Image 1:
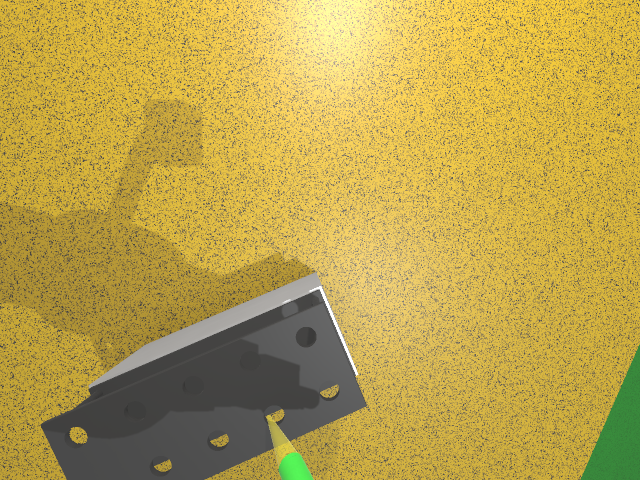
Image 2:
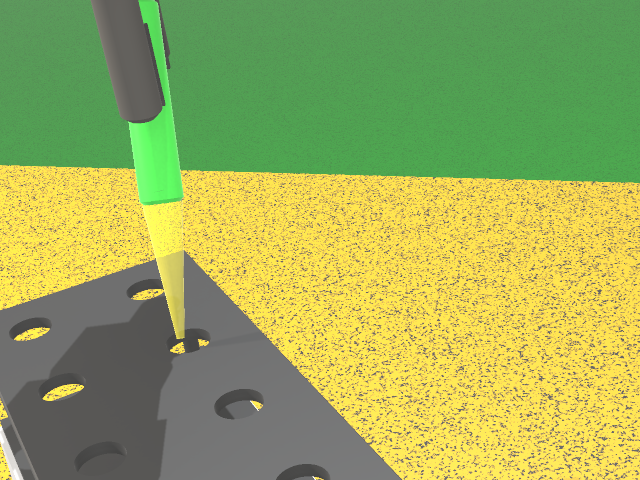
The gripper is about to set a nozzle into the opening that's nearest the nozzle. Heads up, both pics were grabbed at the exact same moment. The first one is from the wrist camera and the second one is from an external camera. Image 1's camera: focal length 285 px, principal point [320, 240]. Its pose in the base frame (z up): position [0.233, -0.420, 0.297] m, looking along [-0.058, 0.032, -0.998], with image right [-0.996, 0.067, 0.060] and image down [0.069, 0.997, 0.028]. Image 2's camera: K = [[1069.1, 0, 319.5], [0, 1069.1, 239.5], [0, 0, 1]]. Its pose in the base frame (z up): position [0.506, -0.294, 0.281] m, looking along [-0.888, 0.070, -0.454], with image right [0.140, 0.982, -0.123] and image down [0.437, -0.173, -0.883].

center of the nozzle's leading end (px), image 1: [268, 416]
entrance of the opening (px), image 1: [274, 415]
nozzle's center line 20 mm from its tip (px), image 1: [279, 440]
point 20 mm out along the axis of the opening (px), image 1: [270, 440]
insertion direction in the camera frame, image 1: [-0.06, -0.03, 1.00]
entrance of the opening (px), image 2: [188, 340]
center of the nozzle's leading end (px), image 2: [180, 338]
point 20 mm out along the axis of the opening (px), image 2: [174, 276]
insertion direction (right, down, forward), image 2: [0.12, 0.88, 0.45]
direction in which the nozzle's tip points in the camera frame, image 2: [0.12, 0.99, 0.08]
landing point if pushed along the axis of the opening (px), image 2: [182, 347]
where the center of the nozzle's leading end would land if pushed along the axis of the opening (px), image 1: [269, 413]
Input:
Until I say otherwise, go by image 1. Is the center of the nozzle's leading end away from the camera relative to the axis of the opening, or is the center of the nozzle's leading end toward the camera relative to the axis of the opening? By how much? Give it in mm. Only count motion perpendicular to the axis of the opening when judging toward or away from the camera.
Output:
toward, 0.9 mm
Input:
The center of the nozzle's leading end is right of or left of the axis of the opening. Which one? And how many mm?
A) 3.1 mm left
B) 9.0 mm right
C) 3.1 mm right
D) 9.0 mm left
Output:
A
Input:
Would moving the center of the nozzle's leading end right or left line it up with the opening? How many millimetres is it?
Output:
right, 3.1 mm
